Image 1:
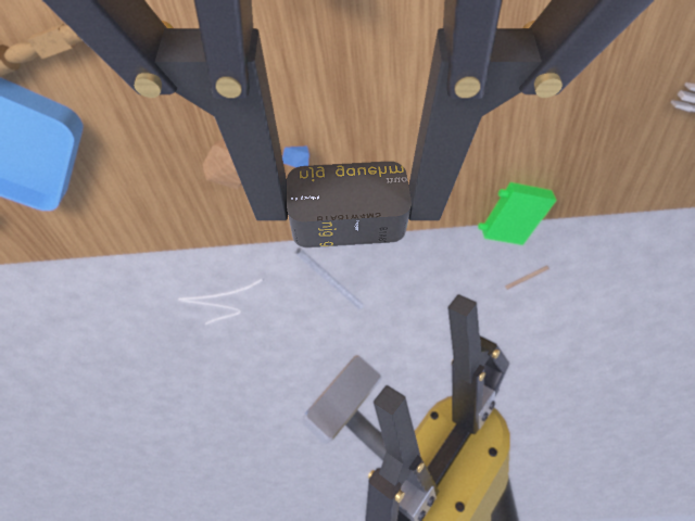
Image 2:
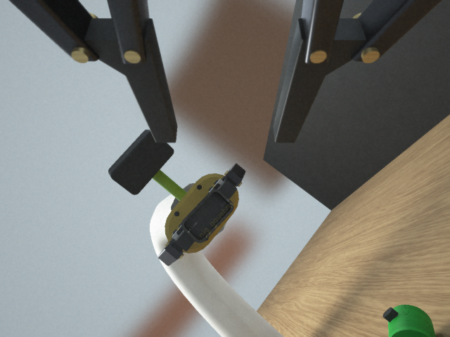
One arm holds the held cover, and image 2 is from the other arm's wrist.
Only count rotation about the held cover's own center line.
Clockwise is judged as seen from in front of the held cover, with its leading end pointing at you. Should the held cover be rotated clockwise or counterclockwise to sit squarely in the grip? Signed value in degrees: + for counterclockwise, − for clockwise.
4.1
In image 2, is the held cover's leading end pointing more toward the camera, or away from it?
toward
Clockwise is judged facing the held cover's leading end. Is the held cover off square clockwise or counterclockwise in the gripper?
clockwise
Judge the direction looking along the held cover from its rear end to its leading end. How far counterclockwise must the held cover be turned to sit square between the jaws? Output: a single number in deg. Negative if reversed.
-4.1
